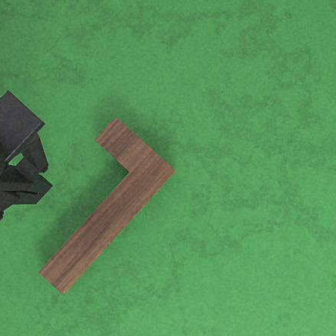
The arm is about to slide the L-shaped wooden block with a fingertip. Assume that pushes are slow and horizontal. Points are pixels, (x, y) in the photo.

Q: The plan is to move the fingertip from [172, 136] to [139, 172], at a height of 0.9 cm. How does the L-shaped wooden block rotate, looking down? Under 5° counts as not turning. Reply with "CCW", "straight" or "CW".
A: straight
